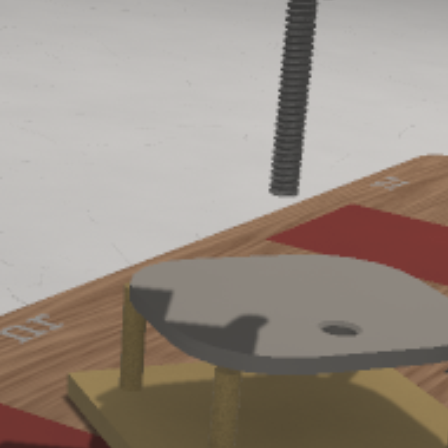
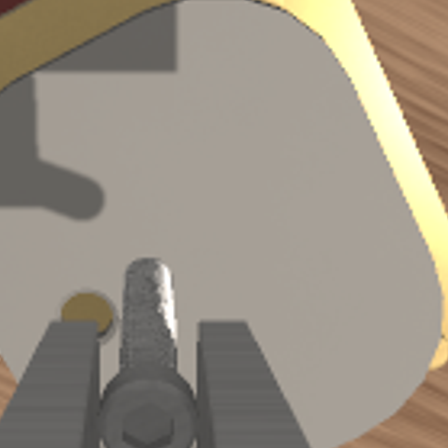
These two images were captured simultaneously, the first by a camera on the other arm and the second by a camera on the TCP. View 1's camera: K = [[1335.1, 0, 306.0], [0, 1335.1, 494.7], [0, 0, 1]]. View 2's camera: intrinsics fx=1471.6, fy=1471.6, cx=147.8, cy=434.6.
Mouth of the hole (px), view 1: (339, 328)
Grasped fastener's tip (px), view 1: (283, 193)
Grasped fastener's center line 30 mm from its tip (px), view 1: (300, 30)
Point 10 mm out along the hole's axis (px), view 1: (346, 278)
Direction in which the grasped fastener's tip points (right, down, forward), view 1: [-0.11, 0.89, 0.45]
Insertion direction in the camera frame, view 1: [-0.11, 0.89, 0.45]
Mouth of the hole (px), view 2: (86, 319)
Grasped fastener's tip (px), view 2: (148, 279)
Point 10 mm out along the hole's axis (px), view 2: (83, 346)
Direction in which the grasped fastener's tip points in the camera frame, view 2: [0.00, -0.42, 0.91]
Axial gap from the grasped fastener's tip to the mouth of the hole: 22.8 mm
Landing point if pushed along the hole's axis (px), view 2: (148, 223)
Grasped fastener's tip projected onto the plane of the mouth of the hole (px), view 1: (272, 306)
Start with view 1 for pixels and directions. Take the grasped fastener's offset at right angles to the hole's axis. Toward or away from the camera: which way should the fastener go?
Toward the camera
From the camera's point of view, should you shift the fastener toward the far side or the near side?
The near side
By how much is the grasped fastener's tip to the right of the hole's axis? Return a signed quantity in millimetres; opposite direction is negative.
-13.7
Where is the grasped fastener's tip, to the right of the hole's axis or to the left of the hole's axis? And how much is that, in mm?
Left, 13.7 mm
